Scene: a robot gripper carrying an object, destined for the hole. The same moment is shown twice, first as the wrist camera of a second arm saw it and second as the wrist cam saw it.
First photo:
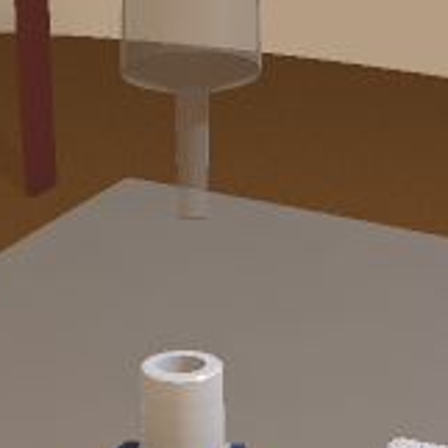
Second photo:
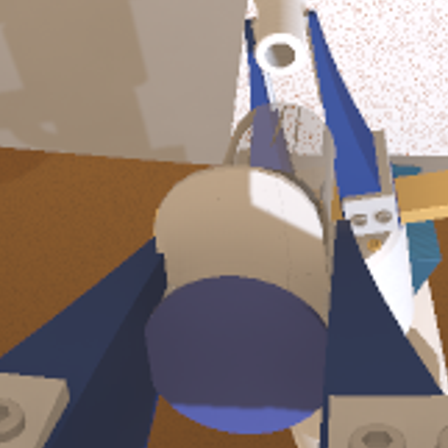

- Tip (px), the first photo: [193, 218]
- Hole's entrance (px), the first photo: [181, 364]
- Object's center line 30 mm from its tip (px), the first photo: [191, 39]
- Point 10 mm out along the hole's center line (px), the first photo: [179, 307]
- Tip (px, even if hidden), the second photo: [291, 111]
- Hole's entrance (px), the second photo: [280, 55]
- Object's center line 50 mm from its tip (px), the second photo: [271, 205]
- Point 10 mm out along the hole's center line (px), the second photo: [280, 76]
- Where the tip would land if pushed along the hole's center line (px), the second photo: [290, 55]
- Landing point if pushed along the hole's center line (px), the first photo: [197, 365]
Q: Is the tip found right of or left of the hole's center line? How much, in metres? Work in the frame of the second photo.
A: Right, 0.0028 m
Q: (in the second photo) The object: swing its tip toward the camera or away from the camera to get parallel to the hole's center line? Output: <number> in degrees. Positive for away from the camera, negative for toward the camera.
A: -16.8
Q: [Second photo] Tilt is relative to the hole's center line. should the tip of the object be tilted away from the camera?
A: no
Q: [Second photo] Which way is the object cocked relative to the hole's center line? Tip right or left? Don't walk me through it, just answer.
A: Right
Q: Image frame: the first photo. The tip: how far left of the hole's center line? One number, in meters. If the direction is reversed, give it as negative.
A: -0.0027
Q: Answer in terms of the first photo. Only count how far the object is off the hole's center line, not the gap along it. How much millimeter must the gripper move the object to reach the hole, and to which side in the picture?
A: 2.7 mm to the left
